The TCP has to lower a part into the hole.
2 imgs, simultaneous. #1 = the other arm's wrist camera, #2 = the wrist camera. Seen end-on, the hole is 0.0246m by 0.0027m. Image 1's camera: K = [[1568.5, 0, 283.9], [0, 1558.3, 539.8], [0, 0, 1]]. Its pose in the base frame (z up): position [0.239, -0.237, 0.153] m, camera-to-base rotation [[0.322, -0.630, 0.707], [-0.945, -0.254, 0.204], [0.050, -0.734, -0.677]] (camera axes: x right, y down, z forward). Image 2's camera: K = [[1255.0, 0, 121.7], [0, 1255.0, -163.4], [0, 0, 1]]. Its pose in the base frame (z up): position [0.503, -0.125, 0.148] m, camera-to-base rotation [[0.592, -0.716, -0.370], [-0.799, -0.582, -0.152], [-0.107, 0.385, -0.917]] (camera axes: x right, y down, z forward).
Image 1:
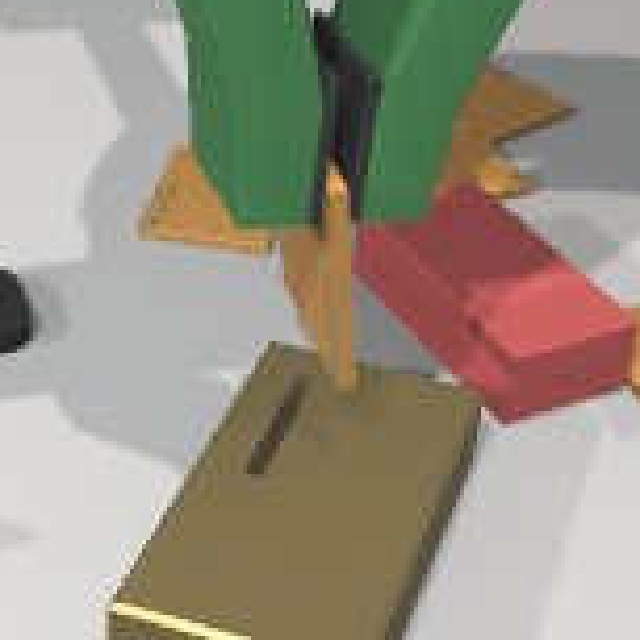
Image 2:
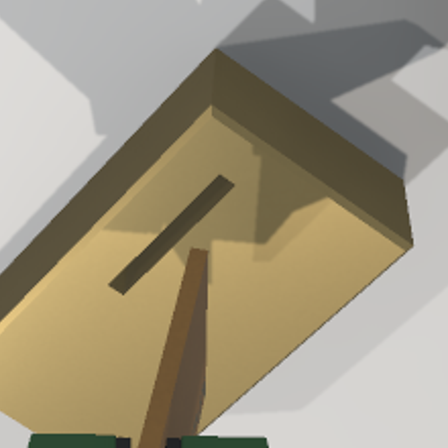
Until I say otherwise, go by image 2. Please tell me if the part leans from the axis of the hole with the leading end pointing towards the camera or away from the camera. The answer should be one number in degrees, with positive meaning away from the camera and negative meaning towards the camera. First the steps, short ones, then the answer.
Leading end at (198, 321)
10 mm back along its center line: (182, 388)
If it were straight, that would be at (194, 386)
The difference has a component of 4.7 px away from the camera
At about 6.54 px/mm, that's 4.7 / 6.54 = 0.7 mm
Its tail end leans asin(0.7 / 10) = 4° that way, so its leading end points towards the camera
Final answer: -4
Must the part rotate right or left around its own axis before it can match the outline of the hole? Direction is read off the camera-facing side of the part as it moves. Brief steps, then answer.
Across its leading end, its midline runs from (190, 320) to (207, 323)
Matched to the hole, that would run from (191, 316) to (205, 326)
So it's rolled about 37° left
Final answer: right
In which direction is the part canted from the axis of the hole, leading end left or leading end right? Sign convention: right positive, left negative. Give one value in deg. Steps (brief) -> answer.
Leading end at (198, 321)
10 mm back along its center line: (182, 388)
If it were straight, that would be at (194, 386)
The difference has a component of 11.4 px left
At about 8.76 px/mm, that's 11.4 / 8.76 = 1.3 mm
Its tail end leans asin(1.3 / 10) = 7° that way, so its leading end points right
Final answer: 7
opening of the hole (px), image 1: (281, 423)
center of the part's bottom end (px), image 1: (318, 334)
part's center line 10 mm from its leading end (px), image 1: (315, 277)
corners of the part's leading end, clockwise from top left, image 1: (283, 284), (297, 280), (355, 388), (340, 392)
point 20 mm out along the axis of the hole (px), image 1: (288, 306)
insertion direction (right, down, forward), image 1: [-0.05, 0.73, 0.68]
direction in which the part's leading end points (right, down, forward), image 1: [0.06, 0.66, 0.75]
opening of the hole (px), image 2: (170, 236)
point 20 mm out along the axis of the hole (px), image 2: (158, 350)
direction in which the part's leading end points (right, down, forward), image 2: [0.24, -0.44, 0.87]
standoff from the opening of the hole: 14.7 mm
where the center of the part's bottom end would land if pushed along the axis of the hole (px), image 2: (204, 239)
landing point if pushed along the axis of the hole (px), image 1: (311, 418)
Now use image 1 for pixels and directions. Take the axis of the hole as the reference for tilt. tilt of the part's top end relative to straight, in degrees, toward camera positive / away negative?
+6°
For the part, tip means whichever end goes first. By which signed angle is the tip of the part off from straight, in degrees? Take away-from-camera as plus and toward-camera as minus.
+6°
